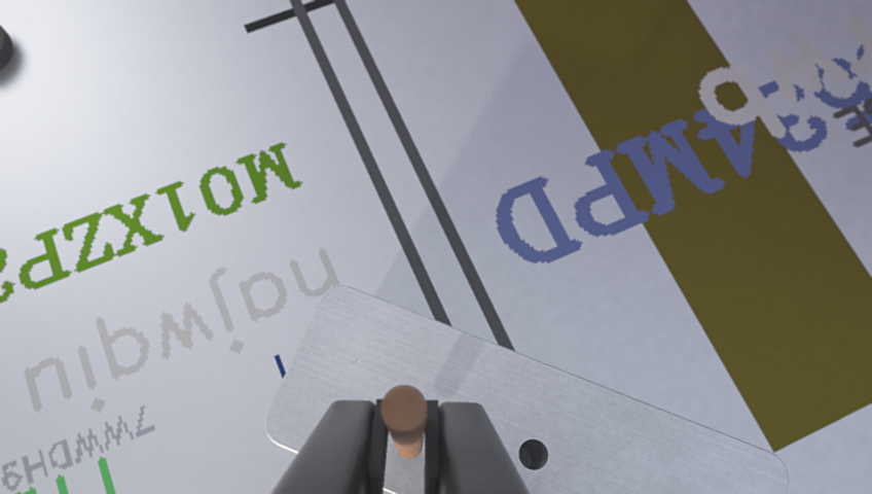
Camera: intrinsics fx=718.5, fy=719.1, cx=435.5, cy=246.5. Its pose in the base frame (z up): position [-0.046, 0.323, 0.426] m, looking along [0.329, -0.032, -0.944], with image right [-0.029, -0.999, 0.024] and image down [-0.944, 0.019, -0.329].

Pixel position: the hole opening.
(533, 454)
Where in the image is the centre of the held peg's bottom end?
(409, 444)
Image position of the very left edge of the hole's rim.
(518, 454)
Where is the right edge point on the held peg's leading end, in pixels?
(423, 444)
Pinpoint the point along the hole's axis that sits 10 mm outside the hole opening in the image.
(541, 451)
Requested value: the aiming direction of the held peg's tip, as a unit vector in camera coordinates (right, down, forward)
[-0.02, 0.33, 0.94]
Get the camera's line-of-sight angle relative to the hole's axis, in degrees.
9
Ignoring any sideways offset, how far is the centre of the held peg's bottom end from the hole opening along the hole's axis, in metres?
Unclear when looking along the axis: about 0.000 to 0.016 m. A side view would help.
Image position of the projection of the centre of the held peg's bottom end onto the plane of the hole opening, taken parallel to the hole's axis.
(409, 447)
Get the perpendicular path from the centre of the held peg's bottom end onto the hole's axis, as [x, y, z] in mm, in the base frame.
[-2.1, -24.7, 0.0]
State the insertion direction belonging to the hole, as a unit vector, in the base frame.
[0.00, 0.00, -1.00]
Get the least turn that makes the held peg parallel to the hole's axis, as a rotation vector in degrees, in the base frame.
[0, 0, 0]
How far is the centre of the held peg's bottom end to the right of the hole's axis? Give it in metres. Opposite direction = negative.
-0.025
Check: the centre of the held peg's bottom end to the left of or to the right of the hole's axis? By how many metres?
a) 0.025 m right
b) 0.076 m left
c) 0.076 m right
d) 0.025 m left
d
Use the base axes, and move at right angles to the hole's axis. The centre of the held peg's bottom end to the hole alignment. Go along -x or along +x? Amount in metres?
0.002 m -x
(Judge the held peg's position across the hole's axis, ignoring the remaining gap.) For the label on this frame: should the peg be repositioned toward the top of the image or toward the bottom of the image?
Bottom
